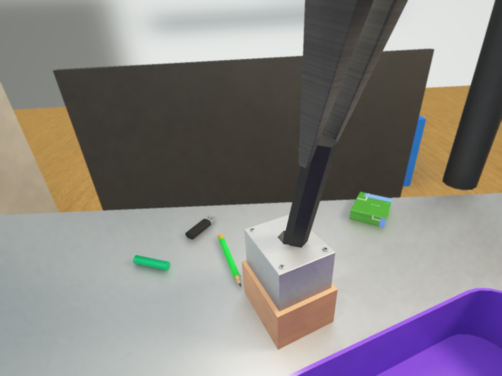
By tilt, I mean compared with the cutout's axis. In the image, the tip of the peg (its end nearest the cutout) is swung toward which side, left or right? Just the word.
left

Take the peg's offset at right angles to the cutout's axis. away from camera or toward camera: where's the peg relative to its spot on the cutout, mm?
toward camera, 5 mm

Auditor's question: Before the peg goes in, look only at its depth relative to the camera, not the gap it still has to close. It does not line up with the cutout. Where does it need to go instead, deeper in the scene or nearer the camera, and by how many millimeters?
Deeper in the scene, 5 mm

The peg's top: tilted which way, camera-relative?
Toward the camera.

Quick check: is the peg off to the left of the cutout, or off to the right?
It's off to the right.
